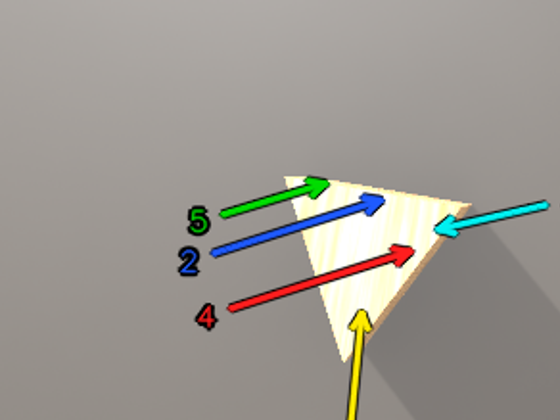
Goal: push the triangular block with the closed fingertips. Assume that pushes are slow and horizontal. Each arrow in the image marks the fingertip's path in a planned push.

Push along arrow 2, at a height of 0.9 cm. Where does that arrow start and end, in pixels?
From [214, 253] to [380, 200]

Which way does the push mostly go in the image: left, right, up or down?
right

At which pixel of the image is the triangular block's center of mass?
[371, 245]

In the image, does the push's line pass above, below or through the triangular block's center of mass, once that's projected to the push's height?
Above it

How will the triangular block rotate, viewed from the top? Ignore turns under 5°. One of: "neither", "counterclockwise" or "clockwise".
clockwise
